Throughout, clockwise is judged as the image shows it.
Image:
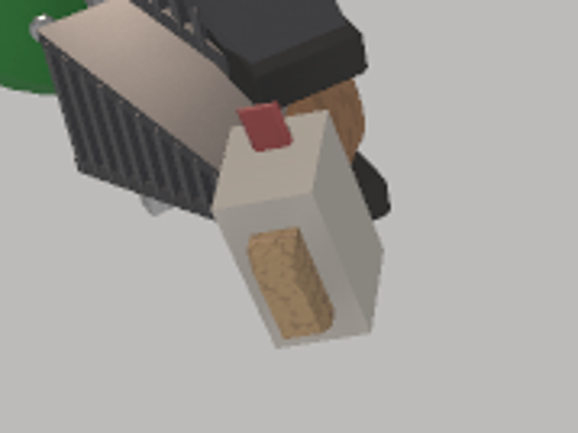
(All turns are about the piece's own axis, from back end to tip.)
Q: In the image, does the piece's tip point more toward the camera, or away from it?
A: toward

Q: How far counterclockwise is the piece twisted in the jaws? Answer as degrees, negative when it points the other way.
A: 11
